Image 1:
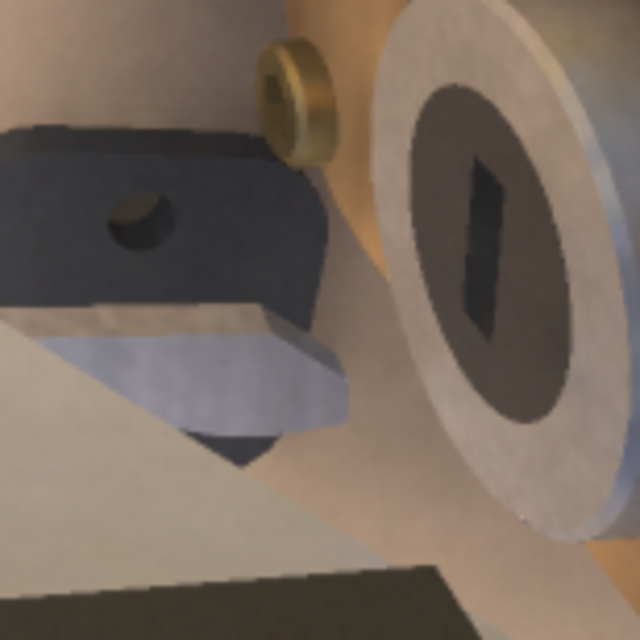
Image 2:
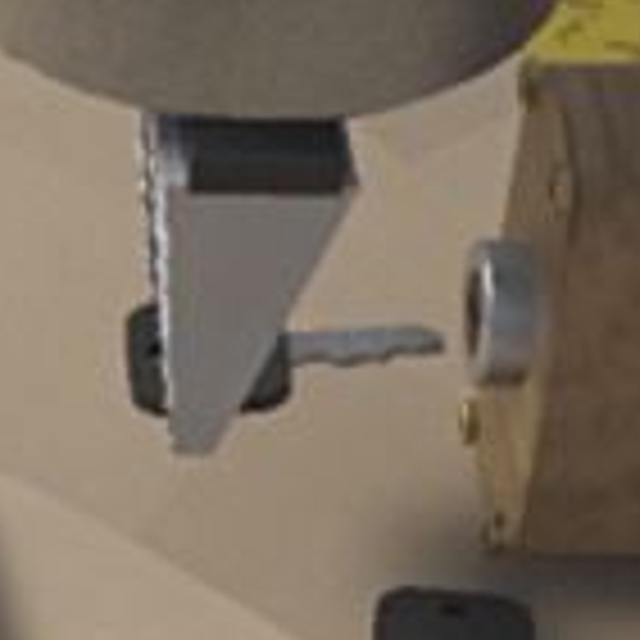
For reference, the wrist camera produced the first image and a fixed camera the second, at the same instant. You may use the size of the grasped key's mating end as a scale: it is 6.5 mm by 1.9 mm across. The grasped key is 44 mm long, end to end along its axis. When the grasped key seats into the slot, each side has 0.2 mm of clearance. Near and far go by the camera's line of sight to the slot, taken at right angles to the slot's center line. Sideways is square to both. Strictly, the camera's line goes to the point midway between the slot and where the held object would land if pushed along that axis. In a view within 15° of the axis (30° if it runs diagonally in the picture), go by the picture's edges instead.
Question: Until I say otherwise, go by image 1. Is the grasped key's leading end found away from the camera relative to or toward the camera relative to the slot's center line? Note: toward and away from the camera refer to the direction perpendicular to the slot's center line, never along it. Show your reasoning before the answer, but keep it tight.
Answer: Image 1: tip at (340, 386), slot at (484, 250)
Image 2: tip at (443, 343), slot at (473, 313)
Let g be the gap along the axis, d the offset away from image 1's camera, and s the offset downward in image 1
s ≈ 4.6 mm
In image 1 it looks 6.2 mm out along the axis: 0.92 g + 0.4 d - 0.01 s = 6.2
In image 2 it looks 4.2 mm across the axis (down is positive): 1.0 d + 0.01 s = 4.2
Solving: g = 5.0 mm, d = 4.2 mm
So: Away
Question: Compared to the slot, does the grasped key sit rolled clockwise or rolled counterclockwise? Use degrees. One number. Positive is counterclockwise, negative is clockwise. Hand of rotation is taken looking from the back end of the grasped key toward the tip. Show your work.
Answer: Across its tip, its midline runs from (339, 407) to (341, 366)
Matched to the slot, that would run from (339, 407) to (341, 366)
So it's rolled about 0°
So: 0
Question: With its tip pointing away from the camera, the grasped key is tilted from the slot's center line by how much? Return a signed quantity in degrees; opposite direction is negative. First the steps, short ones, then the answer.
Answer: Tip at (340, 386)
10 mm back along its center line: (81, 391)
If it were straight, that would be at (87, 406)
The difference has a component of 4.2 px away from the camera
At about 6.16 px/mm, that's 4.2 / 6.16 = 0.7 mm
Its back end leans asin(0.7 / 10) = 4° that way, so its tip points toward the camera
So: -4
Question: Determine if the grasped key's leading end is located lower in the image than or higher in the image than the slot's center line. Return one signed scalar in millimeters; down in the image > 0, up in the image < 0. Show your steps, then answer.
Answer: Tip at (340, 386), slot at (484, 250)
Gap along the axis ≈ 5.0 mm
Pushed straight in, it lands at (467, 376)
Its miss has a component of 126.6 px down in the image
Scale that way ≈ 27.7 px/mm
Offset = 126.6 / 27.7 = 4.6 mm
So: 4.6
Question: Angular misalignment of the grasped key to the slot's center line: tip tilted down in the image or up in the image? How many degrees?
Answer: 3 degrees down
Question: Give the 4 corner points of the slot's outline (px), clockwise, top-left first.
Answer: (475, 153), (506, 187), (493, 346), (463, 308)
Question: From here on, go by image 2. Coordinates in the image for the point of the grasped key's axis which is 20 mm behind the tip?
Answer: (298, 351)
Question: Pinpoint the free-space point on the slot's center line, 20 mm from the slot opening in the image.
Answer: (330, 311)
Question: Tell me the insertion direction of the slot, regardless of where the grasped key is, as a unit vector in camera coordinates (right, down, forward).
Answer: [1.00, 0.01, 0.01]
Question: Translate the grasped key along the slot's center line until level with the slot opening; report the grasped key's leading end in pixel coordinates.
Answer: (479, 343)
